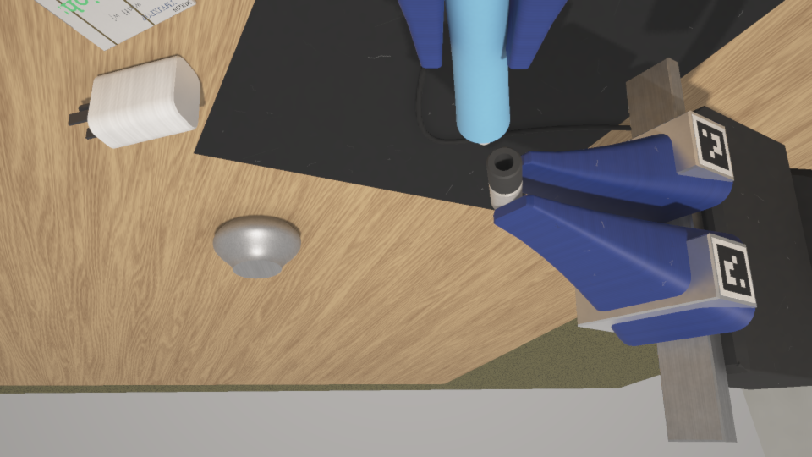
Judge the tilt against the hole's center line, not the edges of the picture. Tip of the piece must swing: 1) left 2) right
2
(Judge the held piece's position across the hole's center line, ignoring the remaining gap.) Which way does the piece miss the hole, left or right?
left
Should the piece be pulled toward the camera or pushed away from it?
pulled
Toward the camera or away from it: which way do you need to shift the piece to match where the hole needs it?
Toward
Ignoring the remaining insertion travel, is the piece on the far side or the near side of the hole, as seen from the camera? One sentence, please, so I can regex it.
It is on the far side.
